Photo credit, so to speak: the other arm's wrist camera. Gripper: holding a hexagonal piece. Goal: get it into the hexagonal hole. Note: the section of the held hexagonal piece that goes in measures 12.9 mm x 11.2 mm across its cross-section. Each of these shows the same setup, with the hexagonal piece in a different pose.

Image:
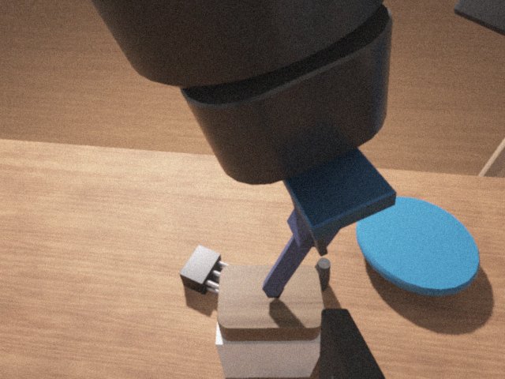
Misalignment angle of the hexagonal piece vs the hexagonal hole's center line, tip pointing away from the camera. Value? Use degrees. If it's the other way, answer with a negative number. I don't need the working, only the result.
-10

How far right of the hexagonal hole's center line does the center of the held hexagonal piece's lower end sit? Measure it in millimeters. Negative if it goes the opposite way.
-2

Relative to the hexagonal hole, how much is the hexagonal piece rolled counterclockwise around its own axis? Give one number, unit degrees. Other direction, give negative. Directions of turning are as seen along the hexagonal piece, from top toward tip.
16

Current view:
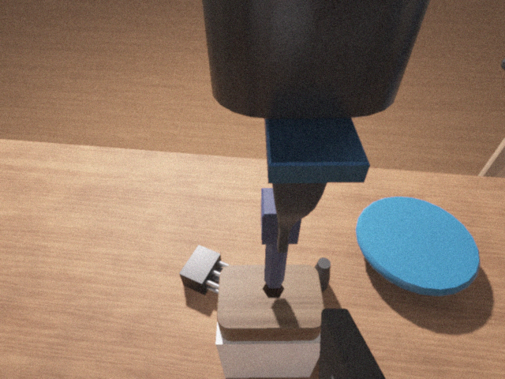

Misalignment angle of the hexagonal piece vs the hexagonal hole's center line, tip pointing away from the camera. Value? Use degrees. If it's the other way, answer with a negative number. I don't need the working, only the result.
0

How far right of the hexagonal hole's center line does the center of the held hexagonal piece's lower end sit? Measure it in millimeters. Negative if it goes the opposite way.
0

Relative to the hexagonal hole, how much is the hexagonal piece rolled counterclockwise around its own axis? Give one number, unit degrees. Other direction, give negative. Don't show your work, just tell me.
0

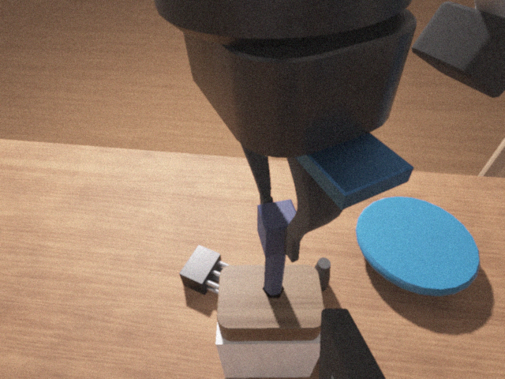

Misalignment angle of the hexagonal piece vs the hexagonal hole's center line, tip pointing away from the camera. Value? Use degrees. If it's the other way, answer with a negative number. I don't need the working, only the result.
0

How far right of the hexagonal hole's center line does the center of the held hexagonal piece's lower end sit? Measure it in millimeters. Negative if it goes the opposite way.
0

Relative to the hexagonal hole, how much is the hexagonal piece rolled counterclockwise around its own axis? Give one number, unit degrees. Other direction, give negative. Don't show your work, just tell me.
12

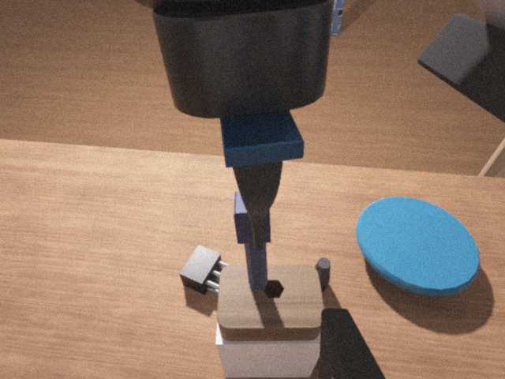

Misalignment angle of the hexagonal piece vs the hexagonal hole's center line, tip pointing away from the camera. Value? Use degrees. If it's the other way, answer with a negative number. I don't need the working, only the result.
-4

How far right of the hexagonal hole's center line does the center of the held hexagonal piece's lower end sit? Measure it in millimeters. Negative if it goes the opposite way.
-10

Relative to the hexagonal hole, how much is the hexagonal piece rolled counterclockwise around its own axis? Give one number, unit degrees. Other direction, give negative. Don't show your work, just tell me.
0

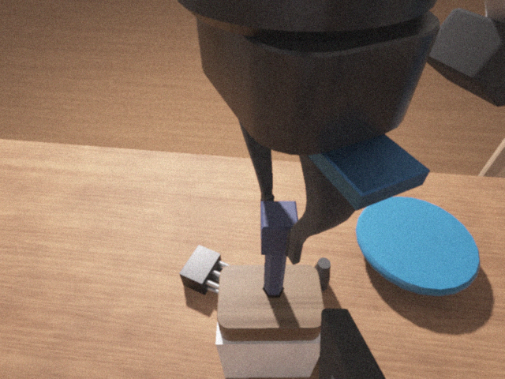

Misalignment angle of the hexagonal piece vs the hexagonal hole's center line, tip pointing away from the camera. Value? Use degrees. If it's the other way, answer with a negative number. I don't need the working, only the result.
0

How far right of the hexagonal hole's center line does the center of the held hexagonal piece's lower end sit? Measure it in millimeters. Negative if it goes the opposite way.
0

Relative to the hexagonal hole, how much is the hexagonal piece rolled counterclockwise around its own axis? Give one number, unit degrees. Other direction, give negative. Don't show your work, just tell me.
0

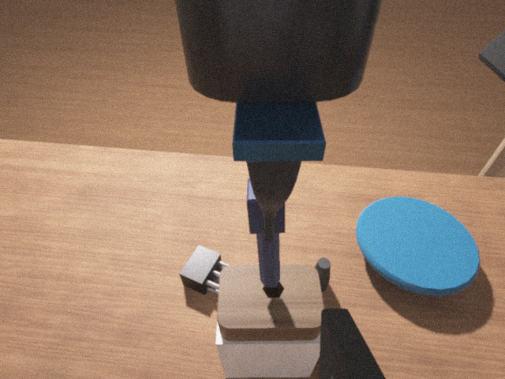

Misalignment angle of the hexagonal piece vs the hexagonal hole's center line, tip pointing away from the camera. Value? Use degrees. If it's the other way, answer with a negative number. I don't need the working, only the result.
-6

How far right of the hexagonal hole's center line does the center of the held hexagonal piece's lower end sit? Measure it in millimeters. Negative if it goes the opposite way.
-2

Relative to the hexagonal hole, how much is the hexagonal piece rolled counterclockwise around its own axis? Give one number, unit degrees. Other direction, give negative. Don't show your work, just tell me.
-1

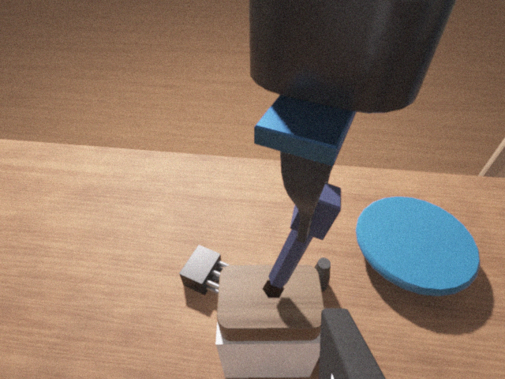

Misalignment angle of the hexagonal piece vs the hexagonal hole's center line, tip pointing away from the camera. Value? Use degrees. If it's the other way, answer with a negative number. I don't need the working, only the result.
-8

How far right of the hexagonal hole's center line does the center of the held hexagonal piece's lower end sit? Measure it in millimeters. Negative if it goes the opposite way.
2

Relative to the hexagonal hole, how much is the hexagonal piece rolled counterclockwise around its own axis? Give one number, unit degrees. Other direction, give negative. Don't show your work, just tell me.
-15

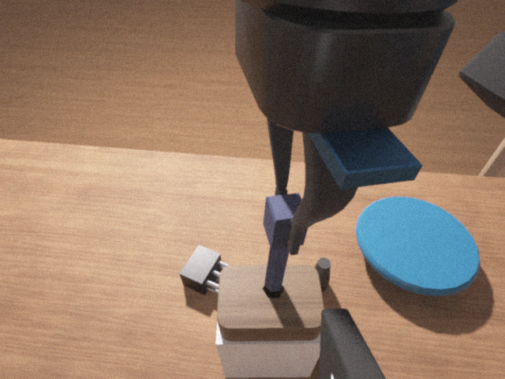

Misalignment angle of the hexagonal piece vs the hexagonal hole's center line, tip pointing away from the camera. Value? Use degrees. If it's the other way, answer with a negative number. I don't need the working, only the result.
-2

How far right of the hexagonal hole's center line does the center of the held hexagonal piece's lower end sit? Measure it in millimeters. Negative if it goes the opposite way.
0

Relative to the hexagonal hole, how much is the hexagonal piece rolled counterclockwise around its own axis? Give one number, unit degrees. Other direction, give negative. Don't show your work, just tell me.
12
